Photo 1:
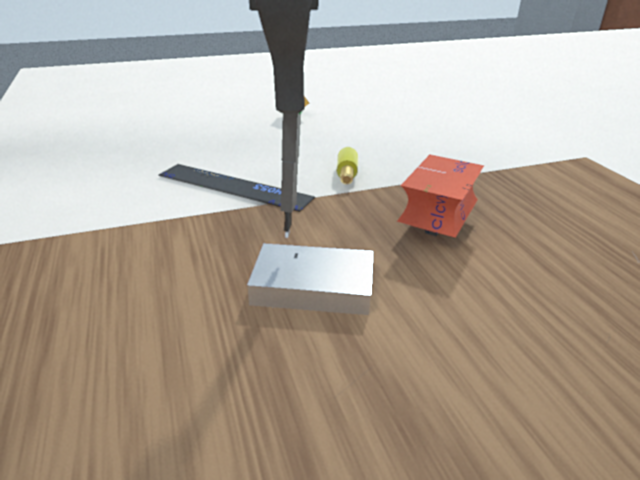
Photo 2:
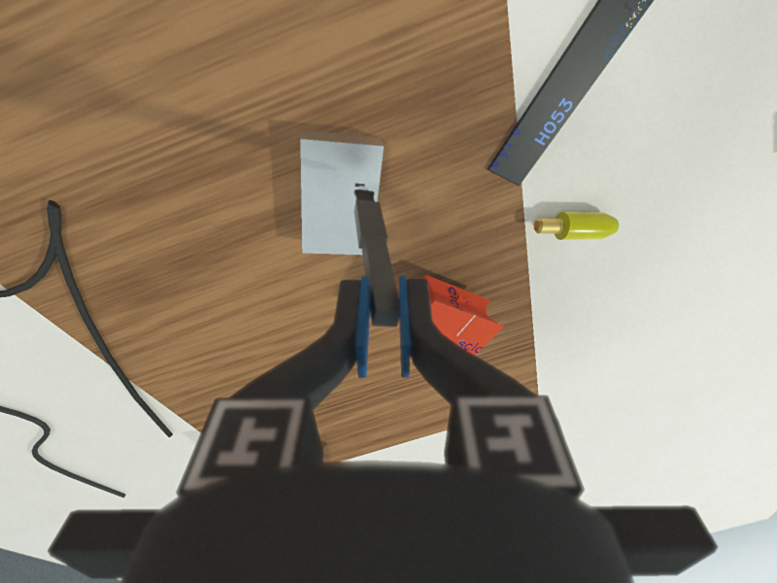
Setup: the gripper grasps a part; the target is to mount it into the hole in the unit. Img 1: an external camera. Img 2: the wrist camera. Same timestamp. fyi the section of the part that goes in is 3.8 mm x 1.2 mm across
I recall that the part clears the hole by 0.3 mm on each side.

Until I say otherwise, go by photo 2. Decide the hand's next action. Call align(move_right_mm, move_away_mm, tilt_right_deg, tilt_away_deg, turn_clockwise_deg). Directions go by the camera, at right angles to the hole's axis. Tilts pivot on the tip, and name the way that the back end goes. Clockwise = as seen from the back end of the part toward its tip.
align(-1.2, 3.6, 1, -3, -3)
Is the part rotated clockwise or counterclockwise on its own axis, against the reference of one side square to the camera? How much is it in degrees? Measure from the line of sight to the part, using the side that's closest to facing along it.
Unclear from this view: somewhere between 24° clockwise and 4° counterclockwise. I'd look again from closer, or from another side.
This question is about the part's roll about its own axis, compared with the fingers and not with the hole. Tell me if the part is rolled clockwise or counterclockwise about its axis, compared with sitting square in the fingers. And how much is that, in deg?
Hard to tell from this view: somewhere between 23° clockwise and 6° counterclockwise. A closer look or another angle would help.
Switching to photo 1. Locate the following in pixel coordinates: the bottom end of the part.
(287, 235)
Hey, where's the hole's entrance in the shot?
(296, 255)
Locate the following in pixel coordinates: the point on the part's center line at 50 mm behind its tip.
(291, 131)
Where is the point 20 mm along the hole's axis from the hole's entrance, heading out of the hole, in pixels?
(295, 219)
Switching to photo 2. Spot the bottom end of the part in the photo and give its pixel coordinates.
(363, 187)
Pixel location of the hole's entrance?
(359, 185)
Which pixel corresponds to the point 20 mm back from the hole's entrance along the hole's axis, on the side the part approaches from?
(364, 206)
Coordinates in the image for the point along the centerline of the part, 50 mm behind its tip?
(377, 265)
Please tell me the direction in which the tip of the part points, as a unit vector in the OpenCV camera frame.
[-0.13, -0.68, 0.72]
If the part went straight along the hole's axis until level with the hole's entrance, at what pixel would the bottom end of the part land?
(361, 176)
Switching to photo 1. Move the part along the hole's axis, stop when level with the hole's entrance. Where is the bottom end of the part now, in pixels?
(288, 254)
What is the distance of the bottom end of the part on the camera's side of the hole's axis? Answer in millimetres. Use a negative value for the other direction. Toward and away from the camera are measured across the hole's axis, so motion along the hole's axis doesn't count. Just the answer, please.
-1
